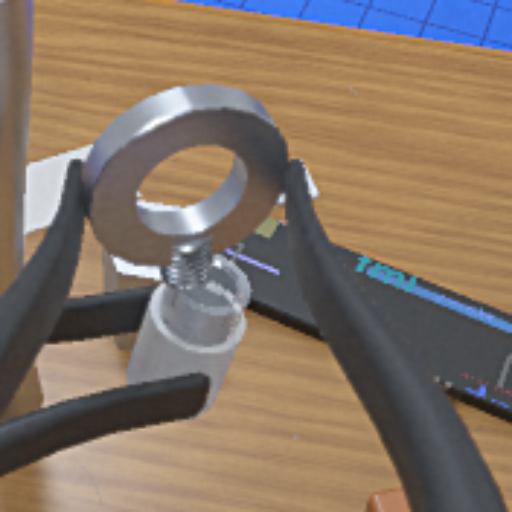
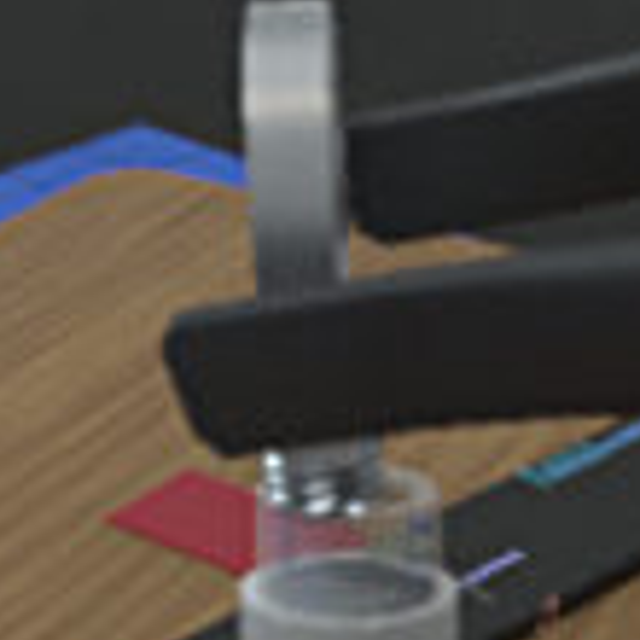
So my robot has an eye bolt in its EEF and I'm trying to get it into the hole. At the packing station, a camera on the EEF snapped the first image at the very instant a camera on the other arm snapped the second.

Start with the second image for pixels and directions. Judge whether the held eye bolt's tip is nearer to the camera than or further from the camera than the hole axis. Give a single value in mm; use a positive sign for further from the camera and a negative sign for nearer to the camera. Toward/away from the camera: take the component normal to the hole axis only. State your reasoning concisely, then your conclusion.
The second image: leading end at (325, 490), hole at (349, 490)
The first image: leading end at (186, 271), hole at (210, 282)
Let g be the gap along the axis, d the offset away from the second image's camera, and s the offset to the right in the second image
s ≈ -2.0 mm
In the second image it looks -0.1 mm out along the axis: 0.96 g + 0.29 d = -0.1
In the first image it looks -4.7 mm across the axis (right is positive): 0.81 d + 0.59 s = -4.7
Solving: g = 1.2 mm, d = -4.3 mm
Final answer: -4.3
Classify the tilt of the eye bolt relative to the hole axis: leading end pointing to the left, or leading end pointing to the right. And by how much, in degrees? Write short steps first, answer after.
Leading end at (325, 490)
30 mm back along its center line: (298, 146)
If it were straight, that would be at (324, 121)
The difference has a component of 25.3 px to the left
At about 13.1 px/mm, that's 25.3 / 13.1 = 1.9 mm
Its back end leans asin(1.9 / 30) = 4° that way, so its leading end points to the right
Final answer: right, 4 degrees
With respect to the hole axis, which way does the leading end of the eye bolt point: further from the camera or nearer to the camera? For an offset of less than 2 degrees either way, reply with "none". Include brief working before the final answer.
If it were straight, the eye bolt would be seen about 73° from end-on
It's seen about 59° from end-on
Its back end leans 73 - 59 = 14° nearer to the camera, so its leading end points further from the camera
Final answer: further
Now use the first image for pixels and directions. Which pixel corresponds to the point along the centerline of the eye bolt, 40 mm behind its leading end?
(186, 98)
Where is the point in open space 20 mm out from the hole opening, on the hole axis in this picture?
(240, 203)
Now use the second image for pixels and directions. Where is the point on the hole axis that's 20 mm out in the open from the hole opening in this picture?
(349, 253)
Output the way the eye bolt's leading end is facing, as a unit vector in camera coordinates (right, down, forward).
[0.06, 0.88, 0.48]
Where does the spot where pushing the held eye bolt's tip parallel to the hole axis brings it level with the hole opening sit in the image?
(325, 505)
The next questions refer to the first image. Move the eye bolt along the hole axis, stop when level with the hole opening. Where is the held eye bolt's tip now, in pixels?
(184, 276)
